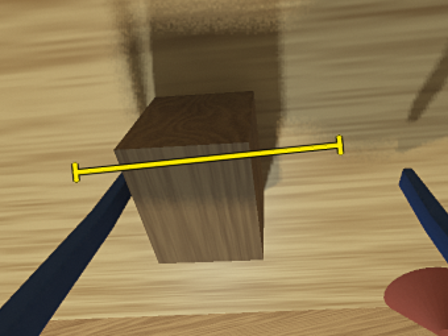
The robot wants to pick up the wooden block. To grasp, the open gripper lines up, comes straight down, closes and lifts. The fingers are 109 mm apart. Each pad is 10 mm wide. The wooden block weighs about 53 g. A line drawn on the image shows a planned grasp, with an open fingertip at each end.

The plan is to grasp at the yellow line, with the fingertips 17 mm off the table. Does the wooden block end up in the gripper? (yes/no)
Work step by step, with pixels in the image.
Open fingertips: [75, 172] and [339, 145]
Way in: clear.
The fingers overlap it by 20 mm from their tips.
Width at the pads: 42 mm
Once gripped, the pads press on it head-on.
Weight: about 53 g
Center of mass: [207, 175], 8 mm horizontally from the middle of where it's gripped
The pads can hold that.
Answer: yes
